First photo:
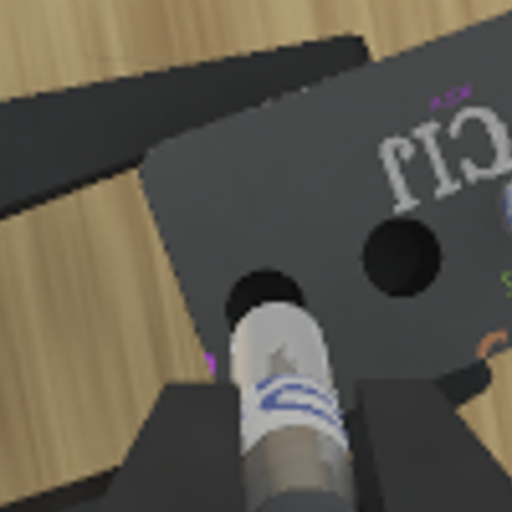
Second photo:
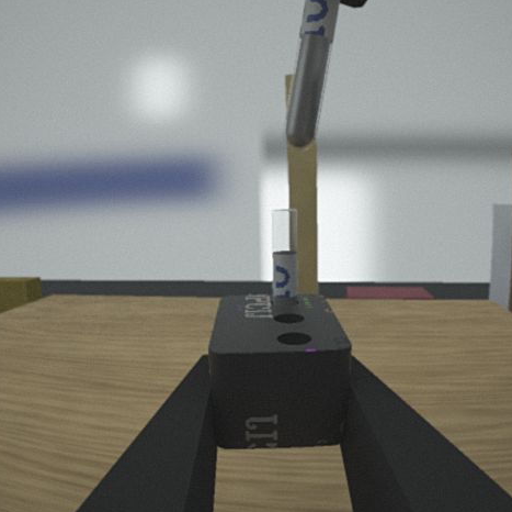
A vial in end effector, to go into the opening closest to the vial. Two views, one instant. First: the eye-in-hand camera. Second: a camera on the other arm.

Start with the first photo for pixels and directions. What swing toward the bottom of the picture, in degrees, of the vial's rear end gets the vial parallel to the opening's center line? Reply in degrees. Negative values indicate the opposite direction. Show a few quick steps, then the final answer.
Tip at (275, 337)
30 mm back along its center line: (289, 430)
If it were straight, that would be at (291, 353)
The difference has a component of 77.6 px toward the bottom of the picture
At about 12.81 px/mm, that's 77.6 / 12.81 = 6.1 mm
Its rear end leans asin(6.1 / 30) = 12° that way, so its tip points toward the top of the picture
Final answer: -12
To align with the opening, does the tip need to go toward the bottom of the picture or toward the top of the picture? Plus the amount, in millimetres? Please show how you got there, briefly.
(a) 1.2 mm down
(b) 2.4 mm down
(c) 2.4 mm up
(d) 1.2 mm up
Tip at (275, 337), opening at (265, 309)
Gap along the axis ≈ 48.6 mm
Pushed straight in, it lands at (258, 319)
Its miss has a component of 10.0 px toward the bottom of the picture
Scale that way ≈ 8.61 px/mm
Offset = 10.0 / 8.61 = 1.2 mm
Final answer: d
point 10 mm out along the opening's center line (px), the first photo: (269, 312)
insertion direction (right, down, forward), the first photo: [-0.01, 0.07, 1.00]
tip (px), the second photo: (296, 150)
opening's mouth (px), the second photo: (294, 338)
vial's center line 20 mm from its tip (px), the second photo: (310, 71)
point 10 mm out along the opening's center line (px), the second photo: (294, 302)
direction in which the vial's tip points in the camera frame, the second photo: [-0.16, 0.94, 0.31]
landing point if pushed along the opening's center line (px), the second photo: (297, 340)
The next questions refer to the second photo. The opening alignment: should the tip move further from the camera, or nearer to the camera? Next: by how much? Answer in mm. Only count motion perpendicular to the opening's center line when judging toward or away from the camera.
1.1 mm further
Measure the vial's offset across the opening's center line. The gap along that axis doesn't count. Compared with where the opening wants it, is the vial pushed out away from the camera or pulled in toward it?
Pulled in
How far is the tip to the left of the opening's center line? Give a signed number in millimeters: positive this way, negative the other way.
-0.9
